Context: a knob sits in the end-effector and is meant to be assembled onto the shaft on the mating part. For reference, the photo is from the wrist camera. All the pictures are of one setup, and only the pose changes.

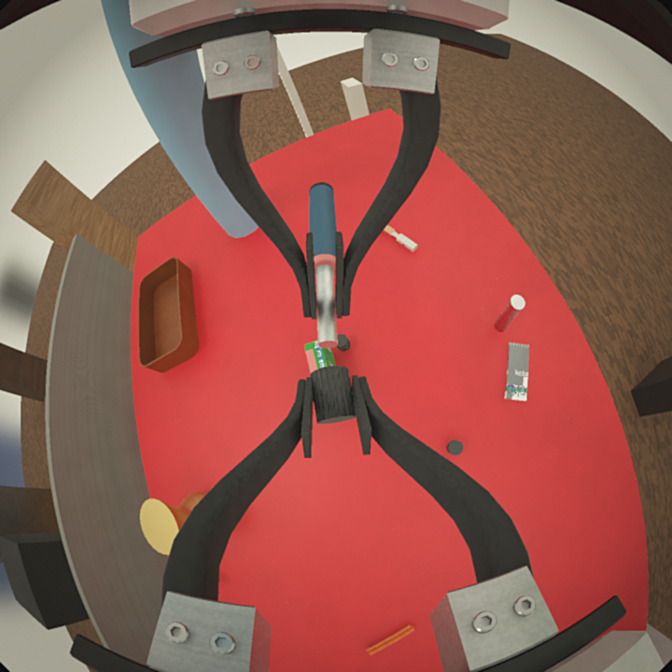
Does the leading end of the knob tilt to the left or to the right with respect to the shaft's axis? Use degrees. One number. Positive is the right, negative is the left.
-6.2
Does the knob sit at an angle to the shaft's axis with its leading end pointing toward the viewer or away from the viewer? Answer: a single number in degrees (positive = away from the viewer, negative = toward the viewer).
0.2
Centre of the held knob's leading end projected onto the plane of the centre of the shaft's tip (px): (327, 347)
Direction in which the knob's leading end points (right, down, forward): [-0.16, -0.90, 0.41]

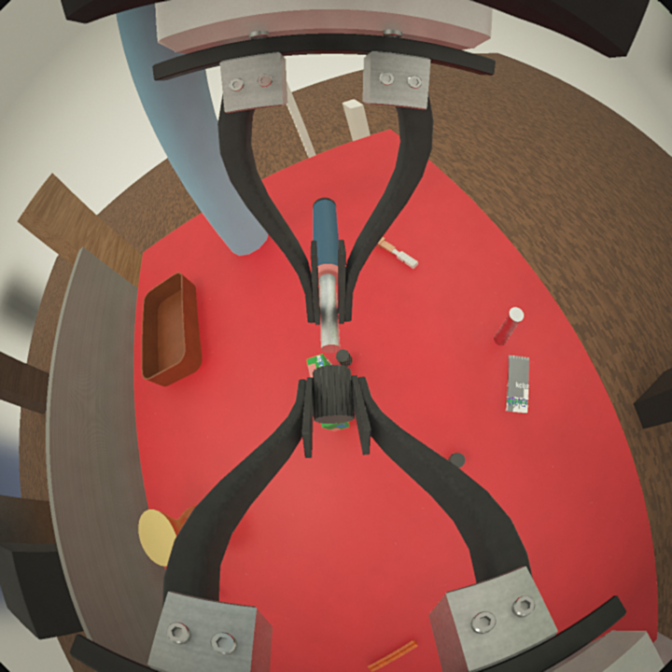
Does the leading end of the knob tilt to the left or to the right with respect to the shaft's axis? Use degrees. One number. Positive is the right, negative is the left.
-0.3
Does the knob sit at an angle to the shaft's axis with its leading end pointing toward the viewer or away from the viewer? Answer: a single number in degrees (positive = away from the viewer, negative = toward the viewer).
0.0
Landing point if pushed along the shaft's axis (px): (330, 348)
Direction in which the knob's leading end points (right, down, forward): [-0.05, -0.88, 0.48]

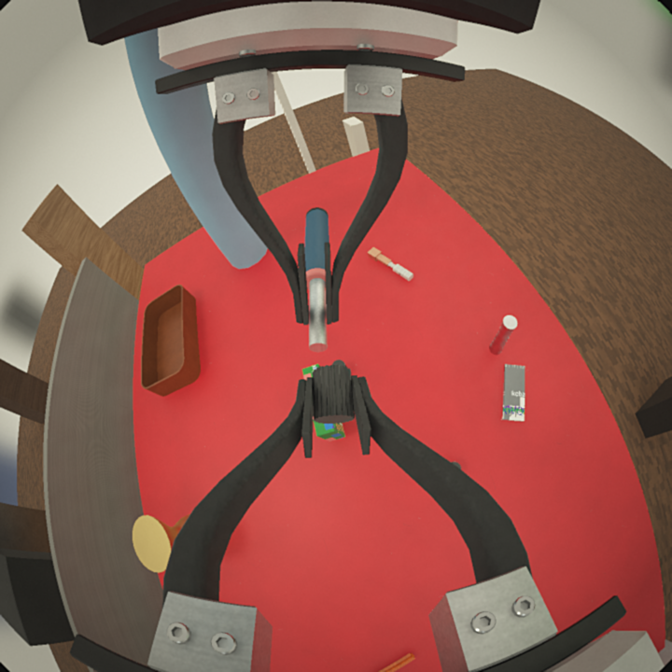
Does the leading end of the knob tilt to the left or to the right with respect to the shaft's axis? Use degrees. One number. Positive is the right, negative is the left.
-0.6
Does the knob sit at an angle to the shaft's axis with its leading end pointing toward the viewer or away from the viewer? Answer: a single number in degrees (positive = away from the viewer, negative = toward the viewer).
-3.5
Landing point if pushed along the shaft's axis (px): (330, 344)
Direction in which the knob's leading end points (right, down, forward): [-0.05, -0.88, 0.48]

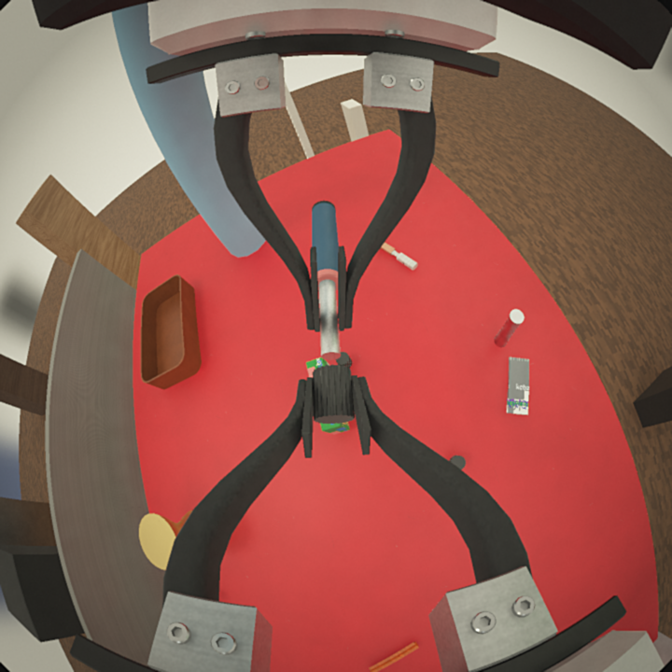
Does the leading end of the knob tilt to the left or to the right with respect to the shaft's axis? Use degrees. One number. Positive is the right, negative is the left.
0.0
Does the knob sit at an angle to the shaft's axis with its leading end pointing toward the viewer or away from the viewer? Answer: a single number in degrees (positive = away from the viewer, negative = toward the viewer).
0.0
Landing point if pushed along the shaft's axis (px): (330, 356)
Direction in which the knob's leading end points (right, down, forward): [-0.05, -0.88, 0.48]

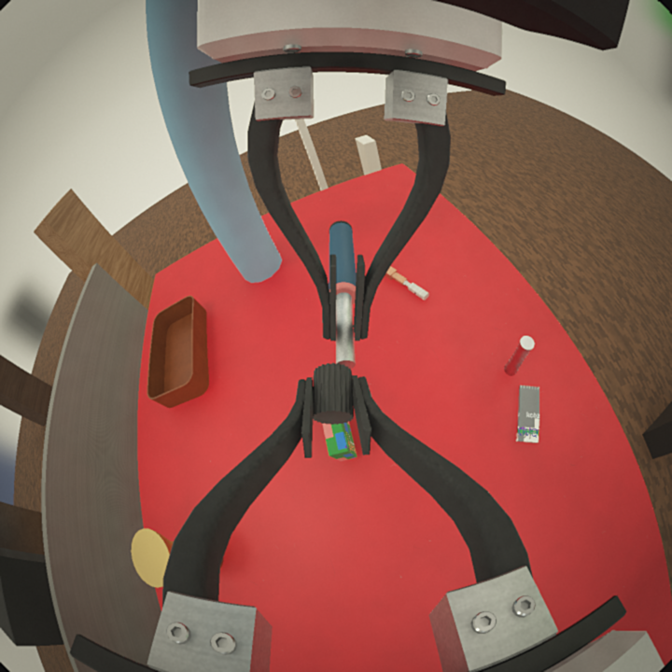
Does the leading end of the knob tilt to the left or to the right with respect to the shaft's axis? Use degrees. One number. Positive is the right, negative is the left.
0.0
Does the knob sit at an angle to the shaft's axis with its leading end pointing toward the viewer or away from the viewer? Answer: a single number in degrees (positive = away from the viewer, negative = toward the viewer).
0.0
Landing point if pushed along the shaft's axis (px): (332, 365)
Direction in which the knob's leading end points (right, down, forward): [-0.01, -0.81, 0.59]

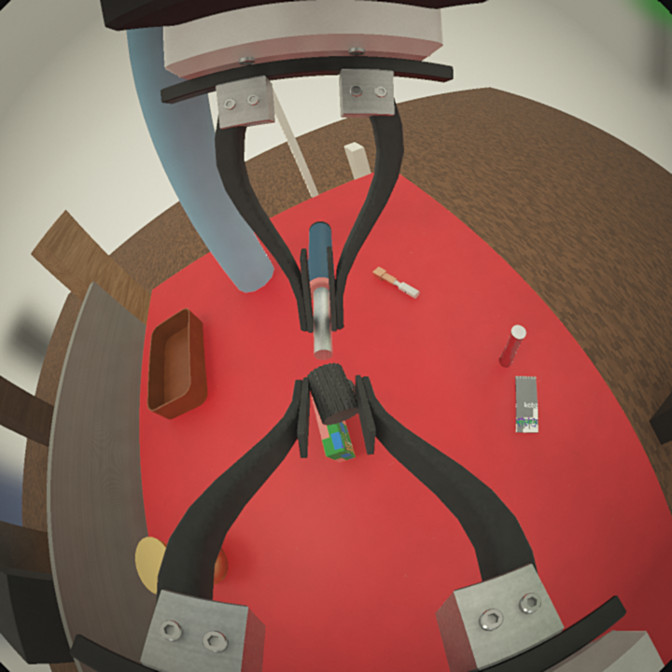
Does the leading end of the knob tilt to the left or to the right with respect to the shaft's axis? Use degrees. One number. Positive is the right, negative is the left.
-18.1
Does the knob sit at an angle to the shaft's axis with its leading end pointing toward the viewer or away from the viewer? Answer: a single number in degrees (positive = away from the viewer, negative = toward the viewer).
-4.6
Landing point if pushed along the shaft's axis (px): (323, 354)
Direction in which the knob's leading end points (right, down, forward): [-0.35, -0.79, 0.51]
